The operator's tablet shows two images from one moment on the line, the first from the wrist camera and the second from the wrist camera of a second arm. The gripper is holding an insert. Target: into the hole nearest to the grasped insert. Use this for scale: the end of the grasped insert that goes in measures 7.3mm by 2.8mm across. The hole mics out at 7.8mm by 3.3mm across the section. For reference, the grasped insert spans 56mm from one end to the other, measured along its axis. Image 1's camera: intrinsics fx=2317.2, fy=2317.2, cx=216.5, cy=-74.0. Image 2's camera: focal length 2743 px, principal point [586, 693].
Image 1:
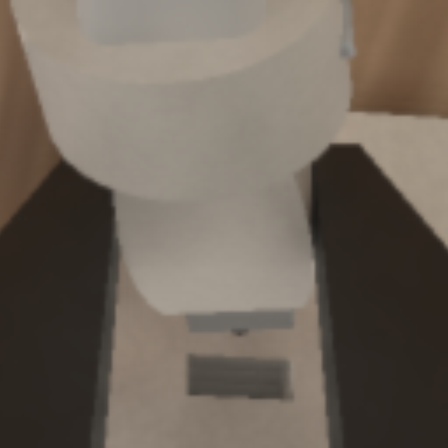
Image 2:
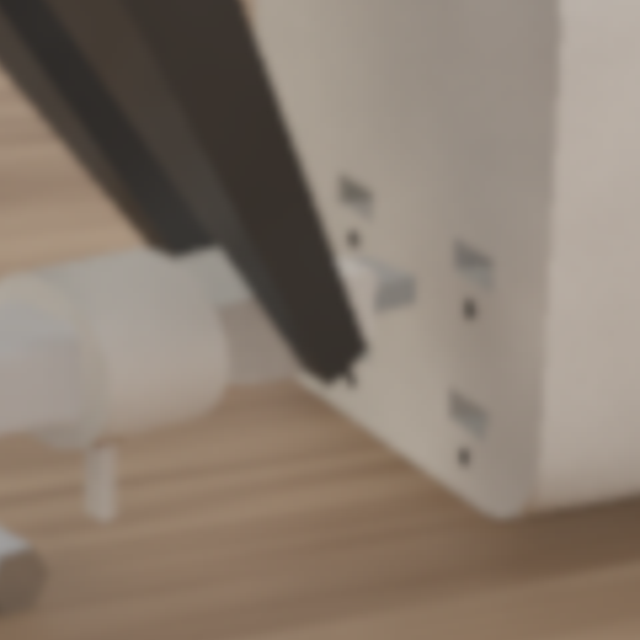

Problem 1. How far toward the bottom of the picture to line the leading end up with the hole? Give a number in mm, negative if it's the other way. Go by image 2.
-0.3
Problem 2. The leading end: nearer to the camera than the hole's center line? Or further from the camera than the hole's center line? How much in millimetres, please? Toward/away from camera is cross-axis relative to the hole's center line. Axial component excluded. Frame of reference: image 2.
Nearer, 1.3 mm
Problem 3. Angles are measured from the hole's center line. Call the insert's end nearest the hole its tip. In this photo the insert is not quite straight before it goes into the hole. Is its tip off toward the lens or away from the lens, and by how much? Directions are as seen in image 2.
Away from the lens, 14°
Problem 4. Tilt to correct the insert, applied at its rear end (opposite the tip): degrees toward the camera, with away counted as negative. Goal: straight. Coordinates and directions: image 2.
-14°
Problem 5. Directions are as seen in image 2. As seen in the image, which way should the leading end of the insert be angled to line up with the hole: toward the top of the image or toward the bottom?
bottom
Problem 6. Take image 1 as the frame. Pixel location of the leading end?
[242, 313]
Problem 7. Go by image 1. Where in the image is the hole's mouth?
[240, 377]
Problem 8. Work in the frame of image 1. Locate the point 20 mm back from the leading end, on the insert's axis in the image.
[210, 162]
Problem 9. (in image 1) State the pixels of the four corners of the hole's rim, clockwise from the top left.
[187, 354], [291, 359], [293, 400], [187, 394]
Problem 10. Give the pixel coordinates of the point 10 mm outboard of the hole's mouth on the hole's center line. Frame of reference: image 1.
[262, 311]
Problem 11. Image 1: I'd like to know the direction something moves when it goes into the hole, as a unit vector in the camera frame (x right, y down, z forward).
[-0.15, 0.62, 0.77]
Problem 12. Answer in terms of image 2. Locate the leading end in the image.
[390, 279]
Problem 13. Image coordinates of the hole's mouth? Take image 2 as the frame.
[472, 265]
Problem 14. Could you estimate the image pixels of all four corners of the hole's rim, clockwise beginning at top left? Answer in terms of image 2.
[453, 237], [493, 260], [492, 293], [452, 270]
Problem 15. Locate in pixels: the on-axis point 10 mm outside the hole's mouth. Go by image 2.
[381, 276]
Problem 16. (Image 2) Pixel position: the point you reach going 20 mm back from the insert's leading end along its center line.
[225, 318]
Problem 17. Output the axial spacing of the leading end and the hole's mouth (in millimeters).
9.7 mm
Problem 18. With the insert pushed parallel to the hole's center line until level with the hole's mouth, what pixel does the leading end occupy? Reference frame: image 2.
[479, 267]
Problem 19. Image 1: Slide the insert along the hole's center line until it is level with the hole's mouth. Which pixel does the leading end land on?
[221, 377]
